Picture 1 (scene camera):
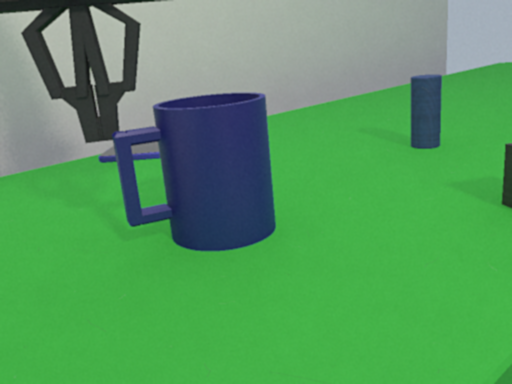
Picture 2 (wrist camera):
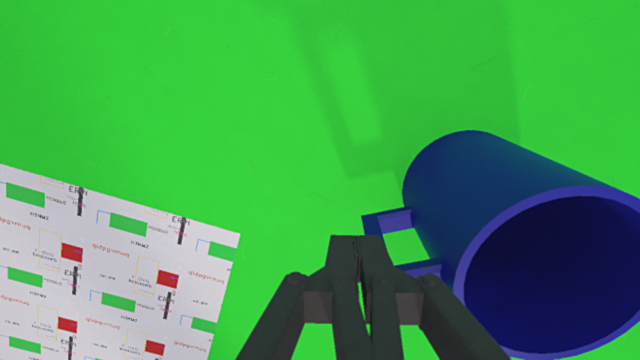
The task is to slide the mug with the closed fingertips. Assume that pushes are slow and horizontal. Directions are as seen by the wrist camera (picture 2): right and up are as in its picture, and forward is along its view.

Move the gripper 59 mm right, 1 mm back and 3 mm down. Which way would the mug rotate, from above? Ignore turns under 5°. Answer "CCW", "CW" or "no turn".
no turn
